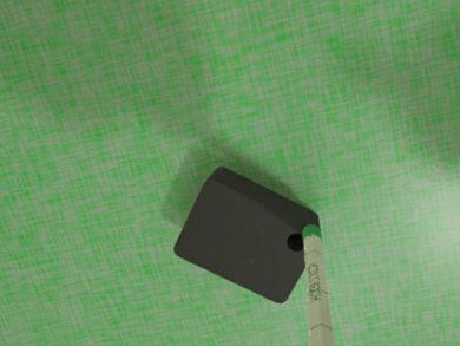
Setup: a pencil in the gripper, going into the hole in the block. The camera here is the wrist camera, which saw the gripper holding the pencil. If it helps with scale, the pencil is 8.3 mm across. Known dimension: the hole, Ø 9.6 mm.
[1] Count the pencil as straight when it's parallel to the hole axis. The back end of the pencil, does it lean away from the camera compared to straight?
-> Yes
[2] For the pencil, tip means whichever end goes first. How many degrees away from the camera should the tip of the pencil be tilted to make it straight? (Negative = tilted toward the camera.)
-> 3°
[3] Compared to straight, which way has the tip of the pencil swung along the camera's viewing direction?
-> Toward the camera
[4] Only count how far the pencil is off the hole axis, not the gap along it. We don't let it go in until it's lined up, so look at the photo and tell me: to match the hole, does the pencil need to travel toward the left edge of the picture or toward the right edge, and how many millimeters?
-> Toward the left edge, 7.2 mm
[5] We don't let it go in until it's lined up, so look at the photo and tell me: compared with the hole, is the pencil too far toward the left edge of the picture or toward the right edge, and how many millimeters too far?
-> Toward the right edge, 7.2 mm
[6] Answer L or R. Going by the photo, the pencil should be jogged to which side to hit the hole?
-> L
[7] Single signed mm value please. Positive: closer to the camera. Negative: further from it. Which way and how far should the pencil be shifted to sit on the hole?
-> -5.5
